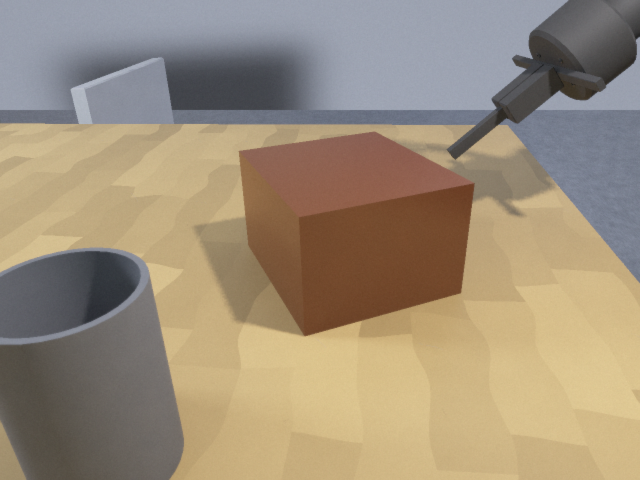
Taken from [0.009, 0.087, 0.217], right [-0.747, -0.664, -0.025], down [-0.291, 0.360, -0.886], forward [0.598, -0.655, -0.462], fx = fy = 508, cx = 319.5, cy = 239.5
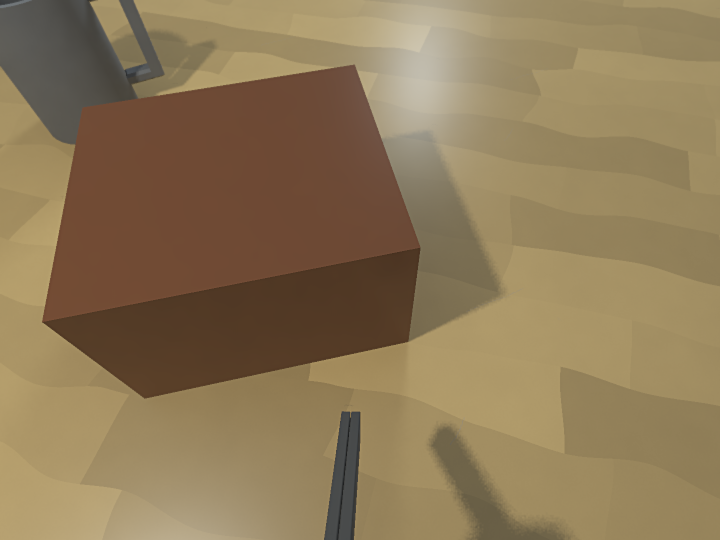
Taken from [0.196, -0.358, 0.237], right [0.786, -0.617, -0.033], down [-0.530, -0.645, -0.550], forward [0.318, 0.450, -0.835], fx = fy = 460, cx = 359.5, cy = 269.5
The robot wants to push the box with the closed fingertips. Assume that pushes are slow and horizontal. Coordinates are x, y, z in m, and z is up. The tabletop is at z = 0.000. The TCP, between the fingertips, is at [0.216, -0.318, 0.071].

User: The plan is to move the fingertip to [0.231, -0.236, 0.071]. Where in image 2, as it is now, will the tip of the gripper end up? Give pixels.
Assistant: [265, 255]

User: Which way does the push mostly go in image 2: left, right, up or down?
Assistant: up

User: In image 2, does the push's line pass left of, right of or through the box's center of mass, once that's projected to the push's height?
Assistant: Through it

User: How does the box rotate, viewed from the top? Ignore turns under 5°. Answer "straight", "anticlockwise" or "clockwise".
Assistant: straight

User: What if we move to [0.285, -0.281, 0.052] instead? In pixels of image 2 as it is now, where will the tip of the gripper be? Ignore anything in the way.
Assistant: [420, 279]

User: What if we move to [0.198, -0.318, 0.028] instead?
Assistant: [322, 478]

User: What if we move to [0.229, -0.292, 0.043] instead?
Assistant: [339, 375]

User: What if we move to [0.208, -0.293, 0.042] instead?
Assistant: [301, 407]

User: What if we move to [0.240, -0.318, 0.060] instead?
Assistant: [400, 393]

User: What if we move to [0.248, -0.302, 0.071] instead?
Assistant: [389, 340]

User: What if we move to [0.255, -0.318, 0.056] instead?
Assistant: [426, 374]

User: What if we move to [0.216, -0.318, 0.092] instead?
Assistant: [347, 406]
